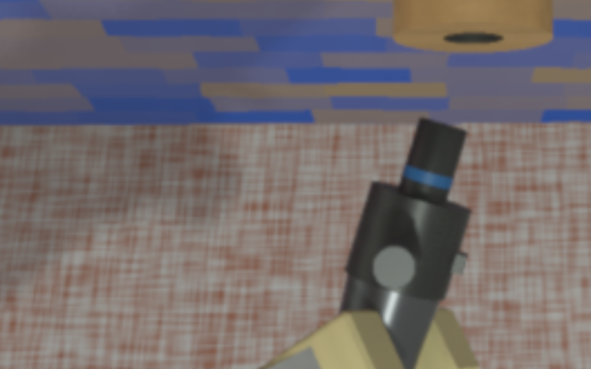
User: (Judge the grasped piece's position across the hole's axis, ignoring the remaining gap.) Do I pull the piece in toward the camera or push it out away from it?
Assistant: Pull it in toward the camera, 9.3 mm.

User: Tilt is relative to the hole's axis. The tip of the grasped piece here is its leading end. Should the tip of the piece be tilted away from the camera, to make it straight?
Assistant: Yes

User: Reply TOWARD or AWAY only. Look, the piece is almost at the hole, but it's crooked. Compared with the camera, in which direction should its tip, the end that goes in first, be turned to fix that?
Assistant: AWAY

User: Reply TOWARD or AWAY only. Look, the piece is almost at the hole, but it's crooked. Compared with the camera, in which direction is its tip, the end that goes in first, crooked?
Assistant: TOWARD

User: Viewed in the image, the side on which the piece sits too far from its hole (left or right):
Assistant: Left

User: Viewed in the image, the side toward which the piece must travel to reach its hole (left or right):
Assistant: Right

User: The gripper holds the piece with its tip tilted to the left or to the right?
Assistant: The tip is tilted to the right.
